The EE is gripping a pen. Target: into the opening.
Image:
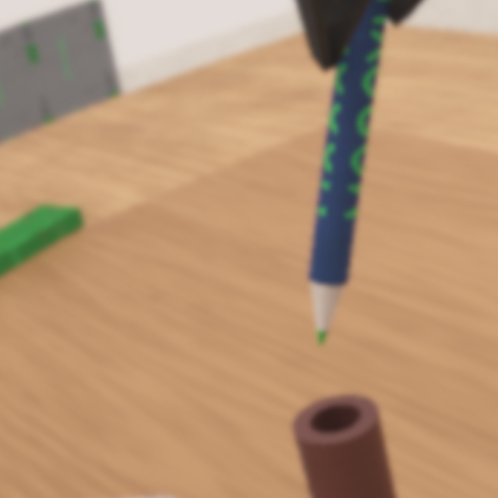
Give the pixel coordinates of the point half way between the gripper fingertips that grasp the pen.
(360, 36)

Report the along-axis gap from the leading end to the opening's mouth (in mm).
16.9 mm

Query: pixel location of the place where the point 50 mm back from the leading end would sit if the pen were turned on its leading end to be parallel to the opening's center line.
(268, 80)

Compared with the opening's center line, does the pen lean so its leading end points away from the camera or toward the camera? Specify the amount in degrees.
toward, 8°

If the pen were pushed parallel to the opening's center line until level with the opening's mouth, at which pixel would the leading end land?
(338, 421)

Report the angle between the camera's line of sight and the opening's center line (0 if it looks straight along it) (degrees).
59°

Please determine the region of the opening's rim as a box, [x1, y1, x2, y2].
[309, 403, 361, 433]

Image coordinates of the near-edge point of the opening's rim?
(338, 432)

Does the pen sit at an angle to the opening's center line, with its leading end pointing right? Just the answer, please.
no

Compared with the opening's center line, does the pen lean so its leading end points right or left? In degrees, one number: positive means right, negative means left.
-18

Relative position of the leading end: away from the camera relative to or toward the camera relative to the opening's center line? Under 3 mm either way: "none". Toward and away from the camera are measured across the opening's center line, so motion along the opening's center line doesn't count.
none

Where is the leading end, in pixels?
(320, 344)

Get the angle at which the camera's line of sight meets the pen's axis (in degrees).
71°

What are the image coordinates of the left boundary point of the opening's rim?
(309, 424)

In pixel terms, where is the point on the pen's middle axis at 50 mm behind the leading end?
(357, 70)

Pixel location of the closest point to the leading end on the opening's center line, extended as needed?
(318, 341)

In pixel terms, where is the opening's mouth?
(335, 418)
